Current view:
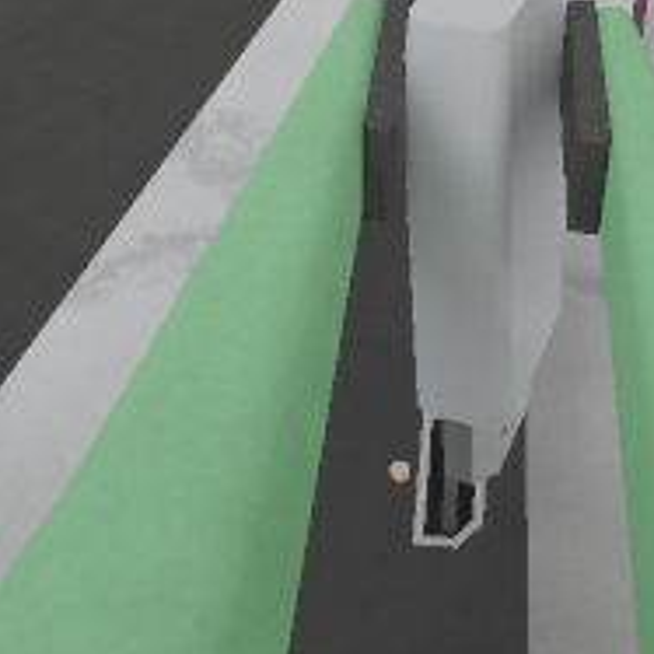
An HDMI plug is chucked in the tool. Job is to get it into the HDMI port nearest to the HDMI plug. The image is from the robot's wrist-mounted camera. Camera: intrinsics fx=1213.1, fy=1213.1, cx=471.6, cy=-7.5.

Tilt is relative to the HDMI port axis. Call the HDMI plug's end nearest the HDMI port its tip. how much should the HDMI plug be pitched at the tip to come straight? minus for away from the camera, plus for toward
-2°
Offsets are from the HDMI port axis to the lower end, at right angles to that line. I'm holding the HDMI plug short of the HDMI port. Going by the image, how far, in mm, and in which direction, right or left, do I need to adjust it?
3.7 mm, left
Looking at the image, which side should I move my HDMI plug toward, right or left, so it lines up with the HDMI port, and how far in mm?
Left, 3.7 mm
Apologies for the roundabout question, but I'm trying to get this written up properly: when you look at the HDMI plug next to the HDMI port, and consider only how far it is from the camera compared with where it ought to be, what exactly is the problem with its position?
It's too close to the camera
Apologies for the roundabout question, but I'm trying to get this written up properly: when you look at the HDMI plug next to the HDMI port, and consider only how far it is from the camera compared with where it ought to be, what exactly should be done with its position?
Move it farther from the camera
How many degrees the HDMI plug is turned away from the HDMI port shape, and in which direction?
18° clockwise
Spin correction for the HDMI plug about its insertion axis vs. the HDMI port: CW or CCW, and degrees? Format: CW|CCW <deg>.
CCW 18
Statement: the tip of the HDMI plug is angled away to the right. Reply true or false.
true
